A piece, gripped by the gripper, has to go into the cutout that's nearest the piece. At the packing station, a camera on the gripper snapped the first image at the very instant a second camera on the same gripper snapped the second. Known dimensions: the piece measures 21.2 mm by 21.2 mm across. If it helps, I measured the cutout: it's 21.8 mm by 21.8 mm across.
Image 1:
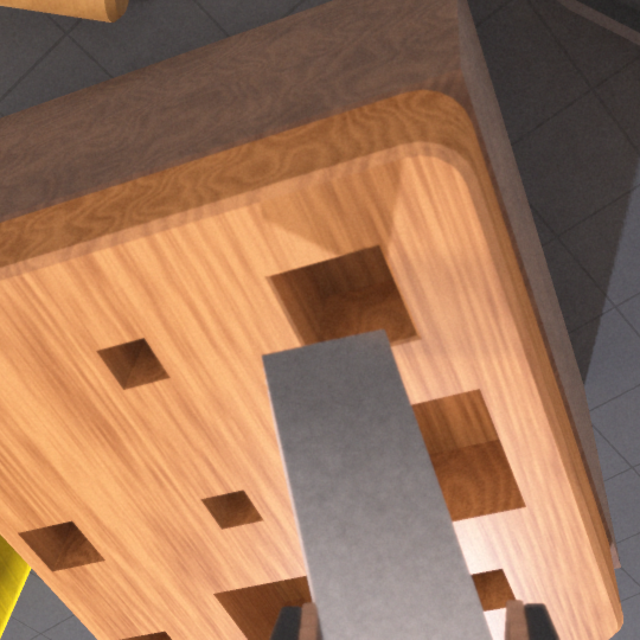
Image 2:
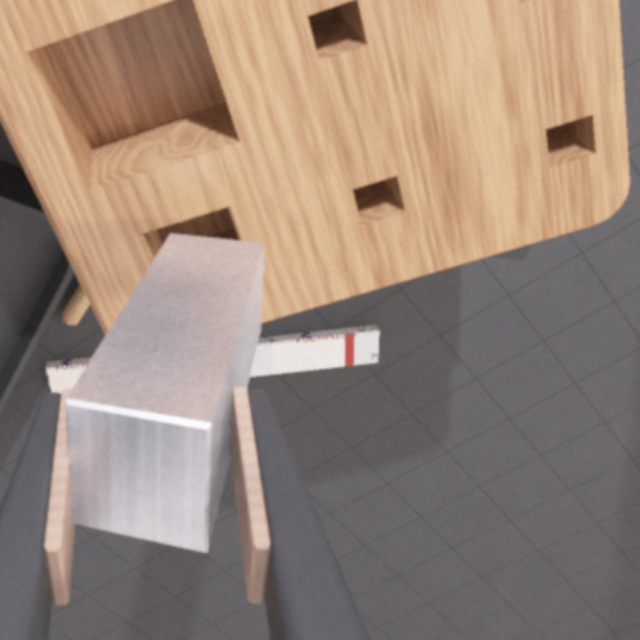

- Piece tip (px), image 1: (326, 377)
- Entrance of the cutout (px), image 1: (344, 308)
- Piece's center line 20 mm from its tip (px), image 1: (353, 472)
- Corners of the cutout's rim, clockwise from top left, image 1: (268, 277), (379, 246), (418, 337), (313, 363)
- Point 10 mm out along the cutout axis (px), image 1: (340, 341)
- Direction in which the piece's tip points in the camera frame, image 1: [-0.27, -0.72, 0.64]
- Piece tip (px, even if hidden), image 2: (215, 281)
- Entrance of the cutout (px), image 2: (198, 256)
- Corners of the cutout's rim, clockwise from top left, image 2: (142, 235), (228, 208), (252, 276), (171, 301)
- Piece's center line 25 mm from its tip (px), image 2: (193, 335)
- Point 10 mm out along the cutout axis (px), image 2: (203, 281)
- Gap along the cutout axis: 15.3 mm
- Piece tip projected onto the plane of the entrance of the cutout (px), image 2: (207, 242)
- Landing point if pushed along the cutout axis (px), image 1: (334, 325)
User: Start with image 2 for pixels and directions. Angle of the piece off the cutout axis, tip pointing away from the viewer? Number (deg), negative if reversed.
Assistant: +15
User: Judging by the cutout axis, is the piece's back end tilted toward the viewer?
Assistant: Yes
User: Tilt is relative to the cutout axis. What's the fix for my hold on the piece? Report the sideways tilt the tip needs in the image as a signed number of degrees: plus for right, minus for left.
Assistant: -15°
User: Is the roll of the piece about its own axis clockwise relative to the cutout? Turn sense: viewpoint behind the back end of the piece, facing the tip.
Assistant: Yes
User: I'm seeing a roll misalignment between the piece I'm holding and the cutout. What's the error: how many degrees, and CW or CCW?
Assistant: 18° CW
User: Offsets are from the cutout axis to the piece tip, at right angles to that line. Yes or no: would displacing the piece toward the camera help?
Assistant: No
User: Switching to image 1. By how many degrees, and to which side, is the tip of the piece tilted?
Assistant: 19° to the left
